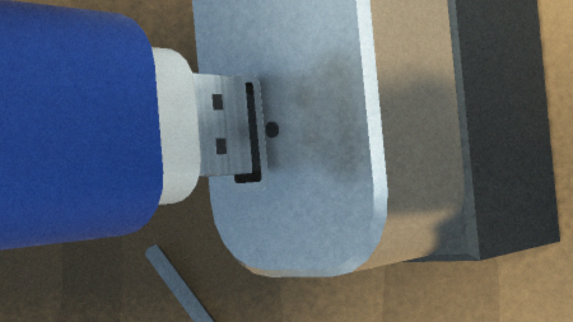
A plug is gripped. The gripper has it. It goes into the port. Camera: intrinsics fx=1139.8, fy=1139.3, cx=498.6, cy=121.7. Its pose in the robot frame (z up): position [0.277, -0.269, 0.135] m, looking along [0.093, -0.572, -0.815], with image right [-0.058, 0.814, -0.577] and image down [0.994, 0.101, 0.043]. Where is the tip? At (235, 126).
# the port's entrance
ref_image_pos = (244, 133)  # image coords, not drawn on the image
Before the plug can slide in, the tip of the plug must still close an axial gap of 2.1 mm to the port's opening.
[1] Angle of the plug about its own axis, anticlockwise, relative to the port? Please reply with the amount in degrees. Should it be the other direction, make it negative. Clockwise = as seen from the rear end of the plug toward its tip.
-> 1
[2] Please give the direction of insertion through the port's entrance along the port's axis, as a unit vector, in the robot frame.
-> [0.00, 0.00, -1.00]
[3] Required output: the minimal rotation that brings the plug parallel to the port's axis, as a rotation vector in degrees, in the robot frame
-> [9, 3, 0]
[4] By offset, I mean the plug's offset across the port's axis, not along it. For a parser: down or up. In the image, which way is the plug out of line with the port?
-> up
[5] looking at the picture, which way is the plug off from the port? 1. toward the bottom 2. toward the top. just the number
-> 2
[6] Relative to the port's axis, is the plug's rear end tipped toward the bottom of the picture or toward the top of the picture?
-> Up
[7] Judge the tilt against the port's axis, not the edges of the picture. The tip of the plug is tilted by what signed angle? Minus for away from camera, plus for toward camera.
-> -9°
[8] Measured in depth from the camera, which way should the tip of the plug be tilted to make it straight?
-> Toward the camera
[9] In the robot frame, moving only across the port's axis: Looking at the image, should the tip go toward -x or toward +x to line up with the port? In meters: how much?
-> +x, 0.0011 m
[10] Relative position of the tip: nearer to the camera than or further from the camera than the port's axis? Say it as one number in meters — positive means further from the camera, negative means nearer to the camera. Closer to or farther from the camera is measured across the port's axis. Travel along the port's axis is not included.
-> -0.0008
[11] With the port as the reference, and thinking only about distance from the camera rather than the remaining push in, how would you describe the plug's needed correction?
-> Further from the camera
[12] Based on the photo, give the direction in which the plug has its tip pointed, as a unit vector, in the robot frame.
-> [0.06, -0.16, -0.99]
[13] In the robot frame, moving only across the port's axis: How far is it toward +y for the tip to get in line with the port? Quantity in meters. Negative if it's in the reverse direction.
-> -0.0007
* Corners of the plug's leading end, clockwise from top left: (217, 80), (245, 75), (253, 172), (225, 175)
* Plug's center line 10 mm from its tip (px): (179, 126)
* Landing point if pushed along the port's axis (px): (248, 125)
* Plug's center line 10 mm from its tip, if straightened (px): (169, 129)
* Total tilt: 10°
